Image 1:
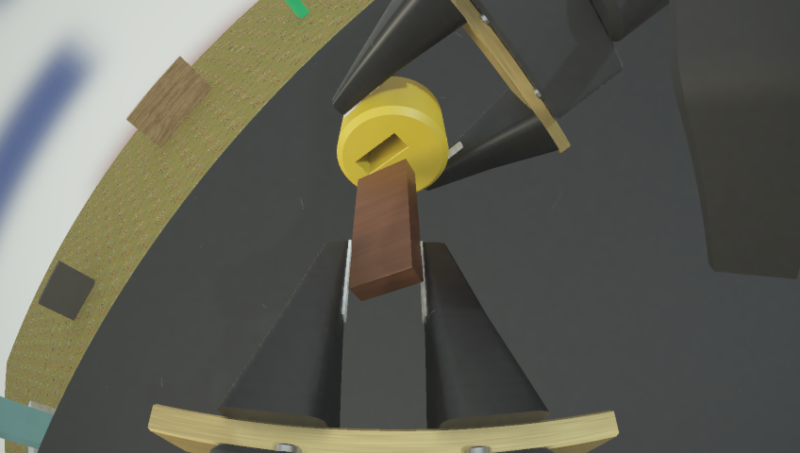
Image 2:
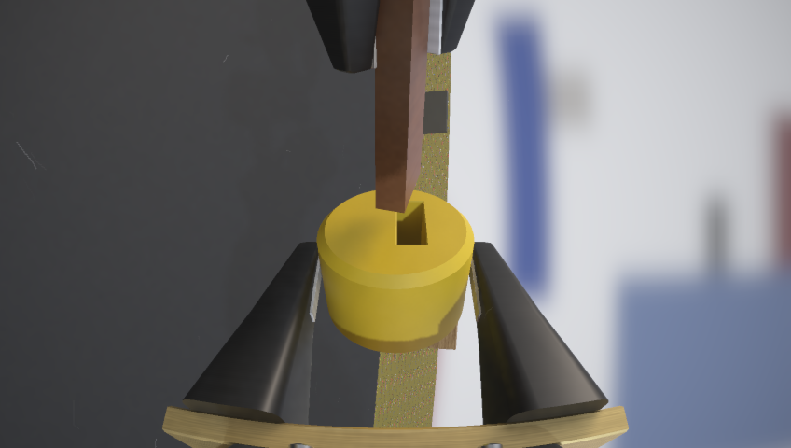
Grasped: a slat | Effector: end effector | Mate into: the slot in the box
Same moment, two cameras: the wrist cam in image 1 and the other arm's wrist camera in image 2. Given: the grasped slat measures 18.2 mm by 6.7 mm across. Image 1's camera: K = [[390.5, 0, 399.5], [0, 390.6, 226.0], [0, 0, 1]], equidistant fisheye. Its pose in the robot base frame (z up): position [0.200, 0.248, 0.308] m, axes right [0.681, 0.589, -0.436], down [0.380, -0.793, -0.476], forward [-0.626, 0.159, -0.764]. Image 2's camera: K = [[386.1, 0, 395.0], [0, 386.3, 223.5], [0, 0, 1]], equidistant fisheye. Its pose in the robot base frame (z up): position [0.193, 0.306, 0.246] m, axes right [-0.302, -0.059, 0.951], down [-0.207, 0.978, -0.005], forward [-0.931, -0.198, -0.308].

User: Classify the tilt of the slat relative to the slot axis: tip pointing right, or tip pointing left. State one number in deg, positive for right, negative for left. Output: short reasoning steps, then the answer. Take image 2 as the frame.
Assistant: Tip at [399, 190]
30 mm back along its center line: [403, 68]
If it were straight, that would be at [400, 67]
The difference has a component of 3.4 px right
At about 4.84 px/mm, that's 3.4 / 4.84 = 0.7 mm
Its tail end leans asin(0.7 / 30) = 1° that way, so its tip points left
Answer: -1
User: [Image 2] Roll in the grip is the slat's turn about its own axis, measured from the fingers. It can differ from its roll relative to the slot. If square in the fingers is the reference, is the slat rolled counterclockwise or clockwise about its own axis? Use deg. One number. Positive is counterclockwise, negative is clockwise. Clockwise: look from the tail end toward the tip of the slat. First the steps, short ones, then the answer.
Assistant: Across its tip, its midline runs from [386, 188] to [412, 192]
Square in the fingers, that would run from [389, 184] to [409, 195]
So it's rolled about 29° counterclockwise
Answer: 29
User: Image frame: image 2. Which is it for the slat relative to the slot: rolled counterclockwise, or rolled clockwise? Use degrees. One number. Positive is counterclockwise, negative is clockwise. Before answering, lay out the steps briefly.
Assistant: Across its tip, its midline runs from [386, 188] to [412, 192]
Matched to the slot, that would run from [385, 189] to [413, 190]
So it's rolled about 14° clockwise
Answer: -14
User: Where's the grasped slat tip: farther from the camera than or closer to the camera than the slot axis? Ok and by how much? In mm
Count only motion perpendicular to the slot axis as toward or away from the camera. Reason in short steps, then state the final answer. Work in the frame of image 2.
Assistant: Image 2: tip at [399, 190], slot at [410, 221]
Image 1: tip at [386, 175], slot at [381, 154]
Let g be the gap along the axis, d the offset away from image 2's camera, and s the offset to the right in image 2
s ≈ -3.0 mm
In image 2 it looks 7.4 mm out along the axis: 0.81 g + 0.58 d + 0.01 s = 7.4
In image 1 it looks 2.0 mm across the axis (right is positive): -0.73 d - 0.68 s = 2.0
Solving: g = 9.1 mm, d = 0.1 mm
Answer: Farther, 0.1 mm
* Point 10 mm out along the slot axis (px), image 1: [380, 172]
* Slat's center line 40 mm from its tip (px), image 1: [385, 266]
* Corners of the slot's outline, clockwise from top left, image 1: [355, 162], [394, 133], [408, 146], [369, 174]
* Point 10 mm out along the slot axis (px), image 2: [411, 187]
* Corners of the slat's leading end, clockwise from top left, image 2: [395, 170], [420, 173], [404, 213], [375, 209]
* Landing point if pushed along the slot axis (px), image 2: [399, 220]
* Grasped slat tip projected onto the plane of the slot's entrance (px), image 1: [386, 160]
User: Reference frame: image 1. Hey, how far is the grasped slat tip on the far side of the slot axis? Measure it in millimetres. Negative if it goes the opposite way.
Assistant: 2.2
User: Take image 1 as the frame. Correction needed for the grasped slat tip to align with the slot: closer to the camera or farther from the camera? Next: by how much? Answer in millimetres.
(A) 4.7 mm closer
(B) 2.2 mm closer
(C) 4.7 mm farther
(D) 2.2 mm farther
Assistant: B
